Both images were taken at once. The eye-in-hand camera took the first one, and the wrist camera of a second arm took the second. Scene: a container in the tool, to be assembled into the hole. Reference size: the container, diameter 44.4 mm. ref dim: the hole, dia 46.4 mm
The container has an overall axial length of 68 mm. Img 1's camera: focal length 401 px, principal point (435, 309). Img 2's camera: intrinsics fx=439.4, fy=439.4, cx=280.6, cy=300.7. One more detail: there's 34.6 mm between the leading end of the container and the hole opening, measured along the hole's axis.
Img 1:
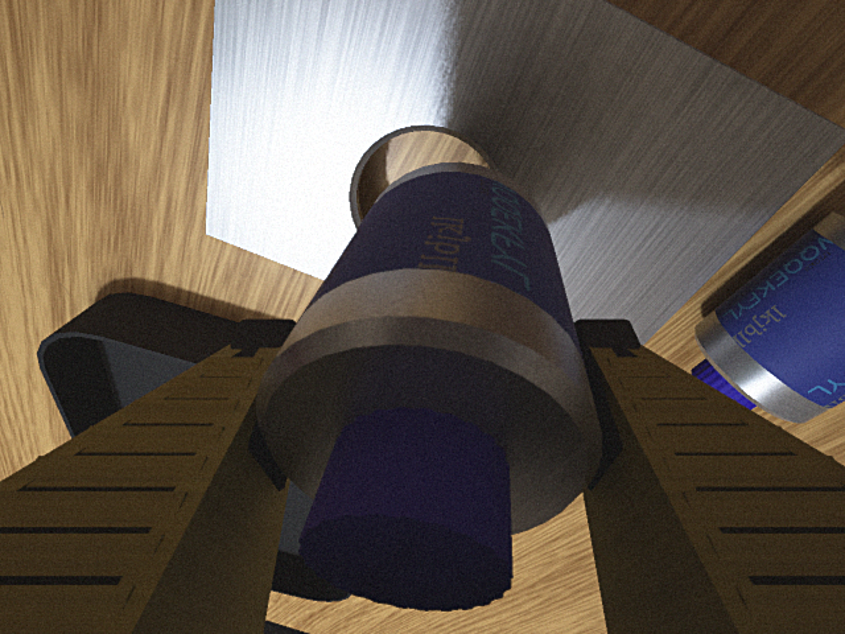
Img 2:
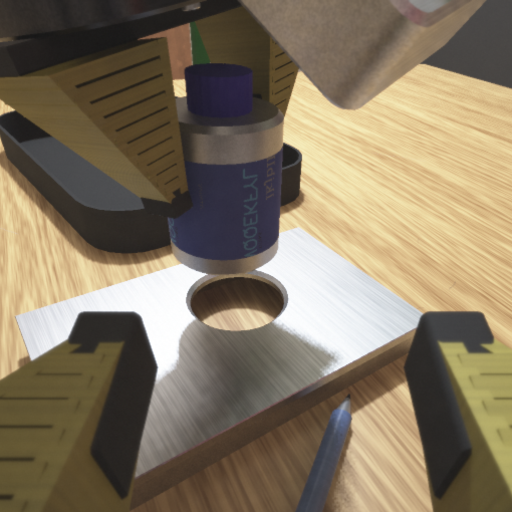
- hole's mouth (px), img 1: (426, 210)
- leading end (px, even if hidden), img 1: (455, 254)
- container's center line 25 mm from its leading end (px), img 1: (444, 317)
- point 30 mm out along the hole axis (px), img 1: (410, 256)
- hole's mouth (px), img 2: (237, 296)
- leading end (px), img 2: (225, 248)
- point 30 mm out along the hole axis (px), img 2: (236, 243)
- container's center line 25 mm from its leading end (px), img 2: (223, 193)
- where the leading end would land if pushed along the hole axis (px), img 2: (228, 311)
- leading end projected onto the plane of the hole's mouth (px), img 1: (463, 201)
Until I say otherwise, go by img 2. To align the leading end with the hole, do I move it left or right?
right
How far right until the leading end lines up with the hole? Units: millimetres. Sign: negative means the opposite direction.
4.6
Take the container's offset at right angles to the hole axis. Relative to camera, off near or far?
Near
